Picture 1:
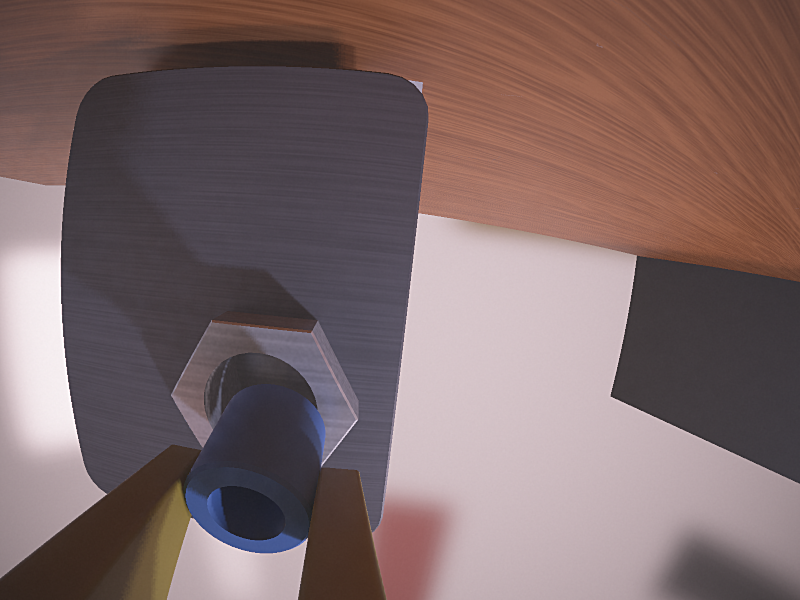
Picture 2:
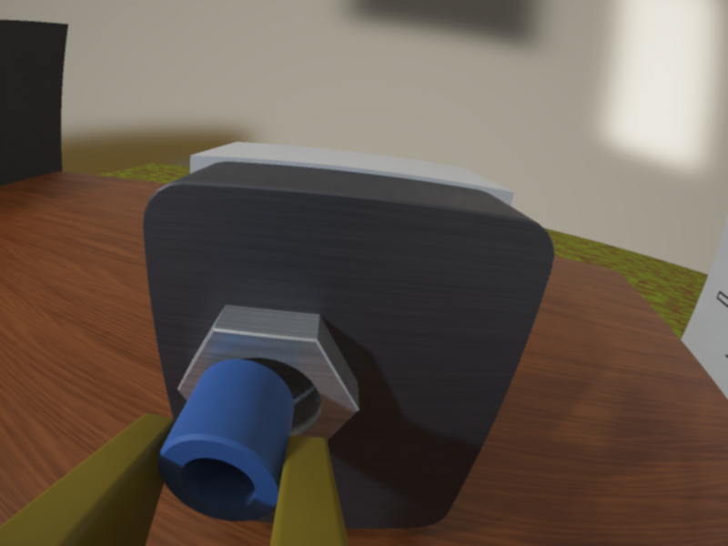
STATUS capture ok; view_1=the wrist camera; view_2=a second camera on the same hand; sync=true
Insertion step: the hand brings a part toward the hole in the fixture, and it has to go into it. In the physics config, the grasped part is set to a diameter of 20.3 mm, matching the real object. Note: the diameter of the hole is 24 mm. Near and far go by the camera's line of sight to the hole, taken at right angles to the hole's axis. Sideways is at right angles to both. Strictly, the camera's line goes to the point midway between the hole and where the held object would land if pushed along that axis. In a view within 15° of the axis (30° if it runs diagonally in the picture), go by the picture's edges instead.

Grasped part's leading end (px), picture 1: (274, 429)
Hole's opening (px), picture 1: (258, 409)
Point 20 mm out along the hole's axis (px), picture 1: (229, 462)
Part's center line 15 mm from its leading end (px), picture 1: (256, 480)
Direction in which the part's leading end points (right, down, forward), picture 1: [-0.08, -0.28, 0.96]
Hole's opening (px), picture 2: (265, 402)
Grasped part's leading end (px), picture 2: (244, 402)
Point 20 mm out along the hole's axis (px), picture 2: (249, 478)
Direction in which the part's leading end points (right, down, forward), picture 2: [-0.08, -0.28, 0.96]
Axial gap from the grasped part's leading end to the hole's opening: 3.1 mm
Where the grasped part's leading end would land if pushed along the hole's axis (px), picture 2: (247, 392)
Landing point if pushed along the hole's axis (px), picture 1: (277, 422)
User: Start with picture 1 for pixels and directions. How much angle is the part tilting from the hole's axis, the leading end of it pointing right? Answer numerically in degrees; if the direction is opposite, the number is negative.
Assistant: -3
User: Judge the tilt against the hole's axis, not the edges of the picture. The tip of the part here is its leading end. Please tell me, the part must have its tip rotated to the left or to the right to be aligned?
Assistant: To the right.
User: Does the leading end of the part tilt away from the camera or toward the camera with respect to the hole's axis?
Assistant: Toward
